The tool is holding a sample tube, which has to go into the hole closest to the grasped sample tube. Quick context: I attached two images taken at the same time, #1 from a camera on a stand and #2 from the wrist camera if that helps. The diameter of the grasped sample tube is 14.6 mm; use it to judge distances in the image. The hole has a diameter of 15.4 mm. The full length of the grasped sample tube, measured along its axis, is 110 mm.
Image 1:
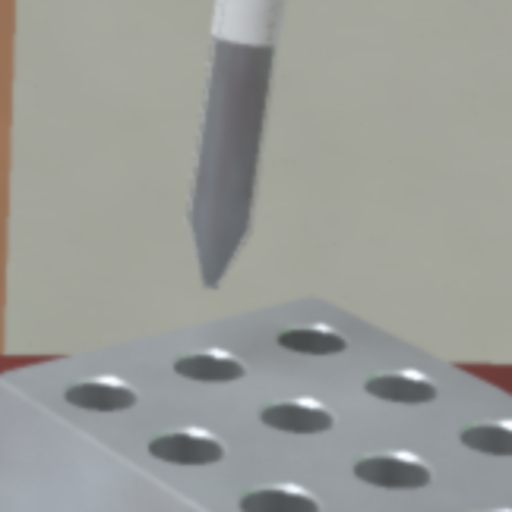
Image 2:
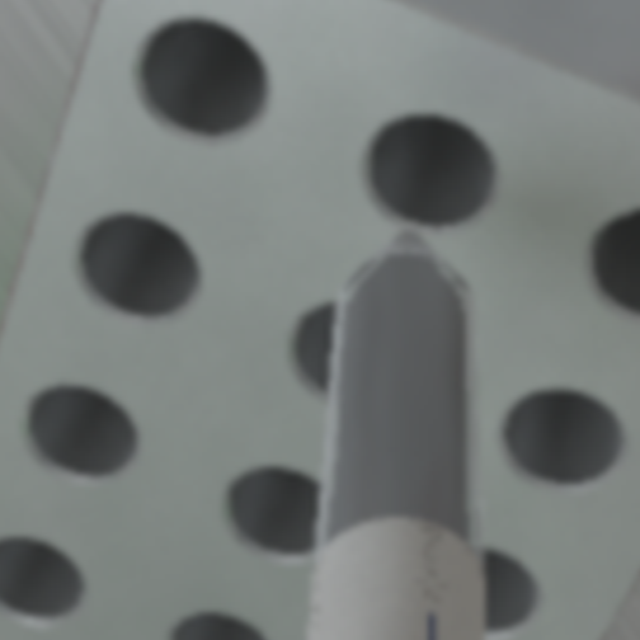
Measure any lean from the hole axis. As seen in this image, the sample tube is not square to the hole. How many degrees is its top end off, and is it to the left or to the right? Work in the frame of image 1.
5 degrees, to the right
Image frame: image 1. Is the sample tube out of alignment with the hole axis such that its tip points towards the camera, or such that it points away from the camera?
towards
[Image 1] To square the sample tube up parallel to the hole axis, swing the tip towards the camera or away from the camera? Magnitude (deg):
away, 8°
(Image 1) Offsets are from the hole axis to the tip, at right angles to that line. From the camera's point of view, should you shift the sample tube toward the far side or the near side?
The near side
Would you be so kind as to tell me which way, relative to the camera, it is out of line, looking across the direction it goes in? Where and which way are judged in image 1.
Away from the camera
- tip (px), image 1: (210, 286)
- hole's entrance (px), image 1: (209, 365)
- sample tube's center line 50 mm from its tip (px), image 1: (242, 61)
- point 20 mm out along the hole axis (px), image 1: (213, 279)
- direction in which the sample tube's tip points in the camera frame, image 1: [-0.13, 0.99, 0.07]
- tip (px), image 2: (408, 245)
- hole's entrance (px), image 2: (430, 175)
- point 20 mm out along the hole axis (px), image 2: (400, 262)
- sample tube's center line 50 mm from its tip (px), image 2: (399, 545)
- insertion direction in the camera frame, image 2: [0.15, -0.50, 0.85]
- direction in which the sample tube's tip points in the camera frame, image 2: [-0.01, -0.52, 0.85]
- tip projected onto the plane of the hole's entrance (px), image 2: (434, 167)
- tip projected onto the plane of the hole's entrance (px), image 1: (206, 363)
